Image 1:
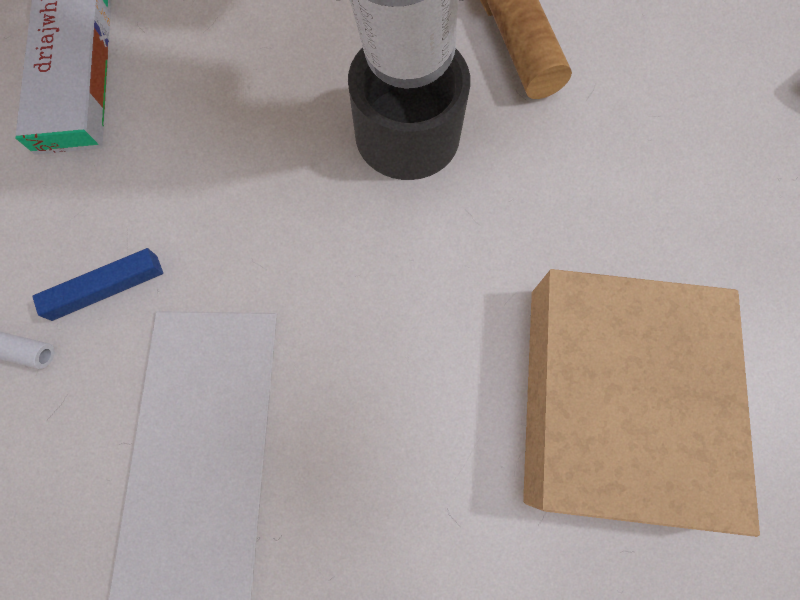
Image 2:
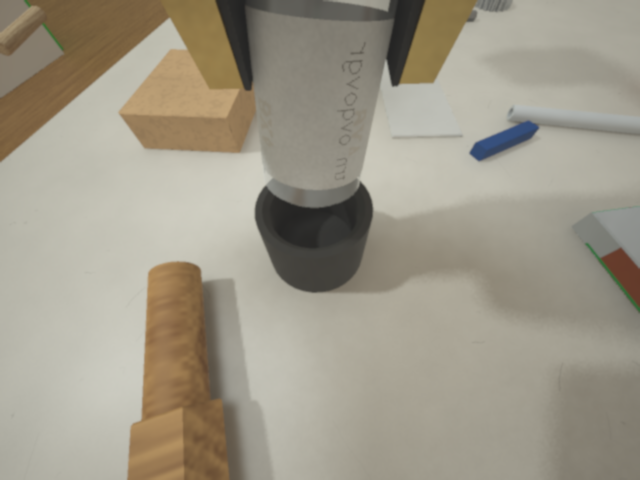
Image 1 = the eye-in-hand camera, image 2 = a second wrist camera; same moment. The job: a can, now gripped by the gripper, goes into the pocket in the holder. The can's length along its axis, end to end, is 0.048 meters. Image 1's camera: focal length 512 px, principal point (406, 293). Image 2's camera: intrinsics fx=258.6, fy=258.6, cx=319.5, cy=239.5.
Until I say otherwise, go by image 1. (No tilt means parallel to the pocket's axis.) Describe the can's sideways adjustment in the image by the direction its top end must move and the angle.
Right, 5°
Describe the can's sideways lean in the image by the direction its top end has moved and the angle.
Left, 5°
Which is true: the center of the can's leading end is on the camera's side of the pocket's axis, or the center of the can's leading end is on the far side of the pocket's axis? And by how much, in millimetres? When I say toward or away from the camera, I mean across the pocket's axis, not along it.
0.7 mm to the far side
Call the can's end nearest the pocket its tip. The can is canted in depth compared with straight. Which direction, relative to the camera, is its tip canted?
Away from the camera
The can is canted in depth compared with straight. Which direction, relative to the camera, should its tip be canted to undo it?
Toward the camera
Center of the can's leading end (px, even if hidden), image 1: (410, 48)
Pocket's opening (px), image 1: (409, 78)
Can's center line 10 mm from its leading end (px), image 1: (407, 27)
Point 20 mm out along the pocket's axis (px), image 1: (410, 29)
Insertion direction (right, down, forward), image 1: [-0.02, 0.30, 0.95]
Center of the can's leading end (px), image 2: (311, 181)
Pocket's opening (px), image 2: (313, 205)
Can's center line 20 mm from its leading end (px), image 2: (315, 110)
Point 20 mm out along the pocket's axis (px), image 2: (310, 158)
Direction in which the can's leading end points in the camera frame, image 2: [-0.07, 0.68, 0.73]
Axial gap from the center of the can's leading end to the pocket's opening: 12.1 mm
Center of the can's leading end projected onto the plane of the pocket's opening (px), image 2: (313, 207)
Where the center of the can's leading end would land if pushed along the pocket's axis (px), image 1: (409, 76)
